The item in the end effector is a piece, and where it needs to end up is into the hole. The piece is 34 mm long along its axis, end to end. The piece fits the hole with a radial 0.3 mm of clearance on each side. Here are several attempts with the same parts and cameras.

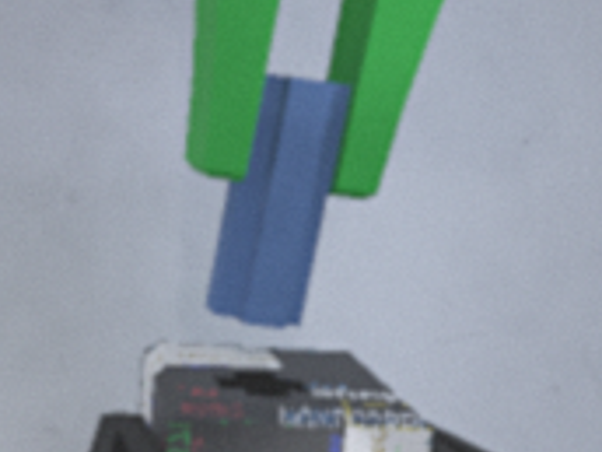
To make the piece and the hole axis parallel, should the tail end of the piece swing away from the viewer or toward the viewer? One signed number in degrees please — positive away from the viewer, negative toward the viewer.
-1.5
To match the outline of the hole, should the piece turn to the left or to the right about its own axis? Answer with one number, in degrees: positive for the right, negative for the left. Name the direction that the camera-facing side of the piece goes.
-3.4
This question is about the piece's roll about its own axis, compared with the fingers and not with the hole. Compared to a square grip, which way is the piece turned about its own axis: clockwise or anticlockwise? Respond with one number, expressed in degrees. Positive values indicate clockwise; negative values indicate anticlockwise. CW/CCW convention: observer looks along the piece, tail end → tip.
0.0
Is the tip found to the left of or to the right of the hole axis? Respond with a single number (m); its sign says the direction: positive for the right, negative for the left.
-0.0022
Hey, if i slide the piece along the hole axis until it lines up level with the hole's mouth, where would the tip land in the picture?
(245, 386)
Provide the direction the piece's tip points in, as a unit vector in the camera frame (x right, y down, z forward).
[-0.15, 0.96, 0.22]
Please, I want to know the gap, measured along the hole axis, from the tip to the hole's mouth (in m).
0.0104 m

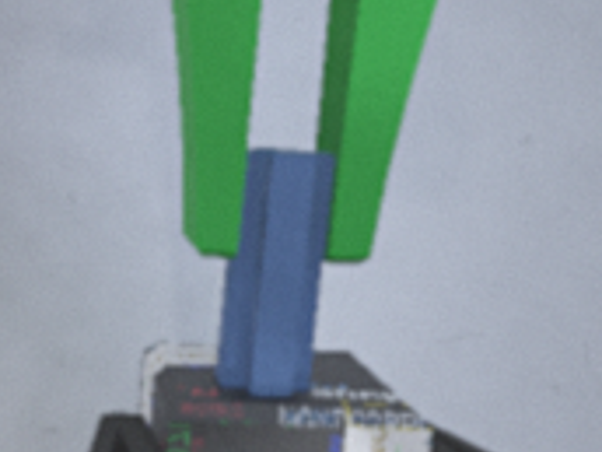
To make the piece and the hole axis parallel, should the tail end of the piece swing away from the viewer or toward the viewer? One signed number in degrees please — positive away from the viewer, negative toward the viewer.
0.0
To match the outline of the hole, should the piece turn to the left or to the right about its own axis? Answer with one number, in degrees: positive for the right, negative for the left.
0.0
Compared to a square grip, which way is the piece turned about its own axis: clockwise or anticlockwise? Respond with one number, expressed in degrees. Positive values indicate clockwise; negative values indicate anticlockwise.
0.0
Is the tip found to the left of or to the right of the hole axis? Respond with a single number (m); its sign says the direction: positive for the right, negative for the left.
0.0000
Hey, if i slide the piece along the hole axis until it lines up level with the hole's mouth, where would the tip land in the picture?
(261, 383)
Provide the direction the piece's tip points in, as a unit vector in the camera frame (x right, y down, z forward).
[-0.05, 0.97, 0.22]
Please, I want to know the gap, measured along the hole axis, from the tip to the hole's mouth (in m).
0.0002 m

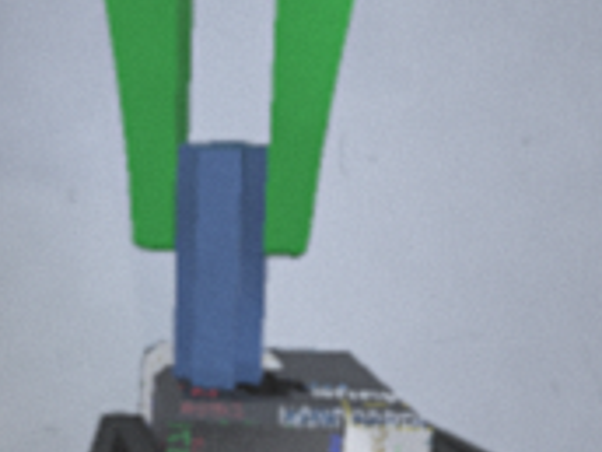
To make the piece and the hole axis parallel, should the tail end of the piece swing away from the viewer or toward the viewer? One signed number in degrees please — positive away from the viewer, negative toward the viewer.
2.6
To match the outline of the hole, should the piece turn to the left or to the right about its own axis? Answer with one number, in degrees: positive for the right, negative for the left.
16.3
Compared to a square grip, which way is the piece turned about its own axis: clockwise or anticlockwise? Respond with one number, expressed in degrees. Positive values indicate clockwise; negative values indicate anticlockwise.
0.0
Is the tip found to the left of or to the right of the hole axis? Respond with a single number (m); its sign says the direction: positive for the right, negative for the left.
-0.0064
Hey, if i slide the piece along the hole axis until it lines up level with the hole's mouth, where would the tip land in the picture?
(217, 377)
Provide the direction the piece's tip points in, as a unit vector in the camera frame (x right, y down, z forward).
[0.01, 0.97, 0.26]
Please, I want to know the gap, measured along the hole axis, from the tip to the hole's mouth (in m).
0.0006 m

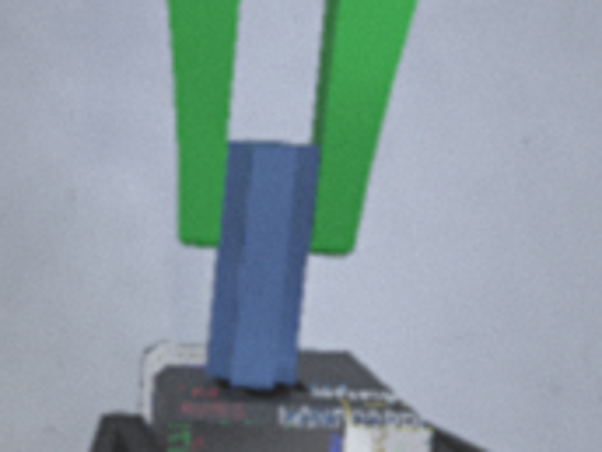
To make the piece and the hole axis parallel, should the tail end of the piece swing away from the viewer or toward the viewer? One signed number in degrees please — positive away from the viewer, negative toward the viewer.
0.0
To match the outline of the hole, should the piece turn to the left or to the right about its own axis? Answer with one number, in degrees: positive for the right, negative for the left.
7.3
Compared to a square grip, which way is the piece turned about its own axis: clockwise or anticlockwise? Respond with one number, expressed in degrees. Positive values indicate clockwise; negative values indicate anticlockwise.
0.0
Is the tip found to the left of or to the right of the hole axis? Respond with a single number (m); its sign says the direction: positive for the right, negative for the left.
-0.0019
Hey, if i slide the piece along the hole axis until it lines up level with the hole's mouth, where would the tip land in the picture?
(248, 382)
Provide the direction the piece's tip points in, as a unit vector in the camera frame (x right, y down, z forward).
[-0.05, 0.97, 0.23]
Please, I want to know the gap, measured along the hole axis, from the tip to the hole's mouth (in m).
0.0012 m

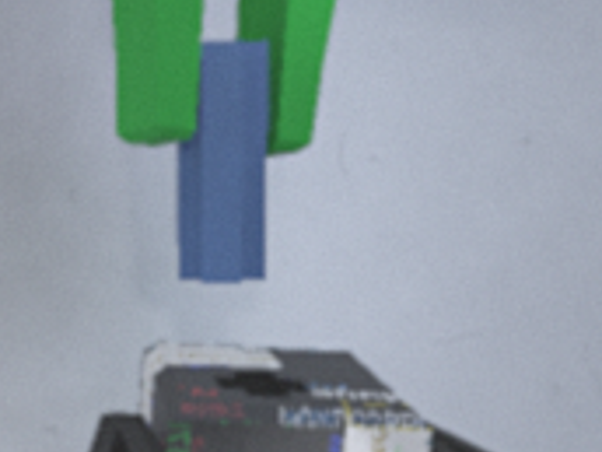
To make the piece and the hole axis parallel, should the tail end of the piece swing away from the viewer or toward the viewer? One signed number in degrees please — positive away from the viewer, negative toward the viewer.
-3.7
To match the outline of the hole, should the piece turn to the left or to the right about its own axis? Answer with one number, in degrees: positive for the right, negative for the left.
10.2
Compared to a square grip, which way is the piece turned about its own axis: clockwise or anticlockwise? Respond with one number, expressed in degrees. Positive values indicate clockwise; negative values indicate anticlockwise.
29.6
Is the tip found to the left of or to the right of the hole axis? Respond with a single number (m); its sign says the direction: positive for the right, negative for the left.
-0.0071
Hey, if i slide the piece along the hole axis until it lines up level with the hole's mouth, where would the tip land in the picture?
(213, 372)
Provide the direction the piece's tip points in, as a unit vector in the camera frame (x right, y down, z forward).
[0.02, 0.99, 0.15]
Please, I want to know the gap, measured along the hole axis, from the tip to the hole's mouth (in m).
0.0145 m

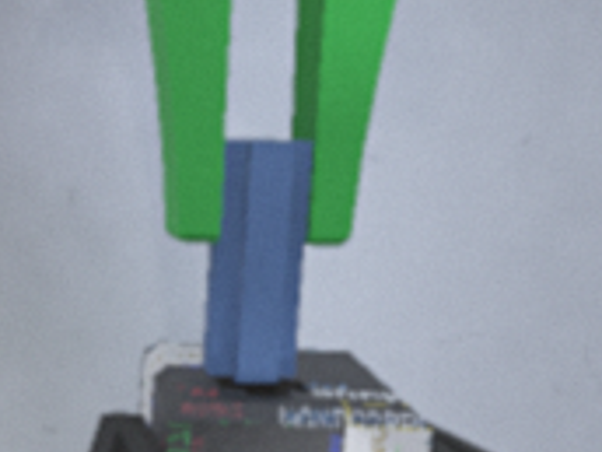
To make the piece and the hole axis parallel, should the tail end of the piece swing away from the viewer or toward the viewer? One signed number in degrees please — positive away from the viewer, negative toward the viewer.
-0.9
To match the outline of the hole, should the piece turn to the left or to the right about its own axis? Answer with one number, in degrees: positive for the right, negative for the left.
-1.0
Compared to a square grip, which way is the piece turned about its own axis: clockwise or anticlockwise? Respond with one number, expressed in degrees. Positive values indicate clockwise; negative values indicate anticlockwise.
0.1
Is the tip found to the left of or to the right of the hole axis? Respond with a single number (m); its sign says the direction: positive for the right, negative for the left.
-0.0021
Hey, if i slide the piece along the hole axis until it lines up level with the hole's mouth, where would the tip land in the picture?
(246, 379)
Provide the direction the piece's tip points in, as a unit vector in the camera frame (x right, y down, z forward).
[-0.03, 0.98, 0.20]
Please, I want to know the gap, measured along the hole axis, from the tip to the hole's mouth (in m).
0.0014 m

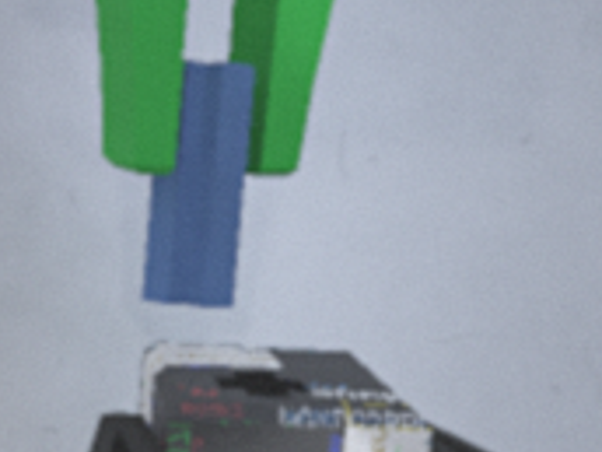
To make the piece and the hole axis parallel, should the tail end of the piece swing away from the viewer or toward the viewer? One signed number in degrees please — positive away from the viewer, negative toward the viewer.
-7.3
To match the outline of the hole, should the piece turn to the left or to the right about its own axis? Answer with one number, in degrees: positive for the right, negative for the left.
-33.1
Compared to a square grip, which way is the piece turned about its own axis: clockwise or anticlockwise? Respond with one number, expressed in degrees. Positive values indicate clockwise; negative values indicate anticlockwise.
-18.0
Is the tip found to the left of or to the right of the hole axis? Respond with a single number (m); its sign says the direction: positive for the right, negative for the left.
-0.0115
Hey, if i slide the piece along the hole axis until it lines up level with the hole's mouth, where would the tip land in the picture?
(181, 379)
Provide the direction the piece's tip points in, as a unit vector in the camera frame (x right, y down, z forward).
[-0.07, 0.99, 0.10]
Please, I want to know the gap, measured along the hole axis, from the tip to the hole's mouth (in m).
0.0114 m
